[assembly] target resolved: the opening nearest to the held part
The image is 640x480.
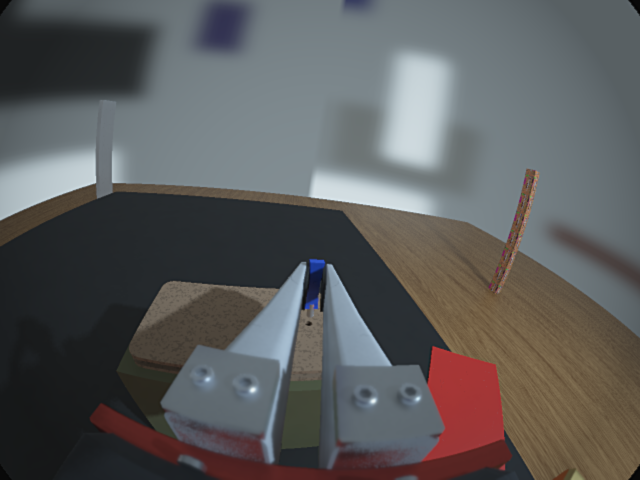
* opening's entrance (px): (308, 323)
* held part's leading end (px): (309, 315)
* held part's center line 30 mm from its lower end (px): (316, 269)
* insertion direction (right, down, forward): [-0.15, 0.93, 0.35]
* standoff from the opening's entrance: 9.2 mm
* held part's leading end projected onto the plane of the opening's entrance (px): (307, 327)
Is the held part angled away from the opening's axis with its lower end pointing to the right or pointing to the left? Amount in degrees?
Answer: right, 1°
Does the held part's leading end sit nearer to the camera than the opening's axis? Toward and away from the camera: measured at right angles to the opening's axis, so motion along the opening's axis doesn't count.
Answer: yes
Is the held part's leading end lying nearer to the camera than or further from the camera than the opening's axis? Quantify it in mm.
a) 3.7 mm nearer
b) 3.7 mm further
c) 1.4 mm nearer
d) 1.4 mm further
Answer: a
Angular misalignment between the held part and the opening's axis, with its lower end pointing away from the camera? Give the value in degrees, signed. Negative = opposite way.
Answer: 1
